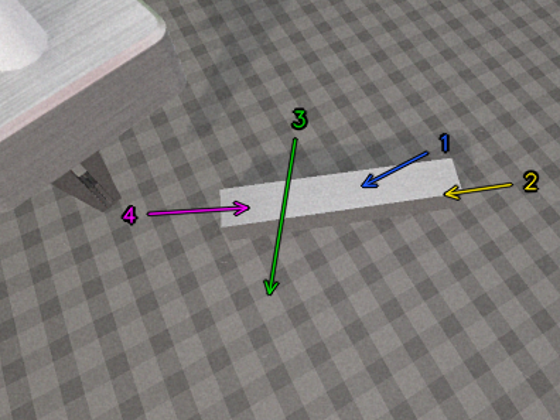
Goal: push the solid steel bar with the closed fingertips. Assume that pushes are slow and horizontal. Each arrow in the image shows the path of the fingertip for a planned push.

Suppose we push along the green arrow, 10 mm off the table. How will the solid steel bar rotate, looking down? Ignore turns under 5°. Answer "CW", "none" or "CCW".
CCW

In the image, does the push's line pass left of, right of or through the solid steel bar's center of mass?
Left of it

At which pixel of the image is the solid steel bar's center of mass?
[341, 199]

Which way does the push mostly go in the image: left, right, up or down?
down

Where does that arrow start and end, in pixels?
From [295, 139] to [269, 293]
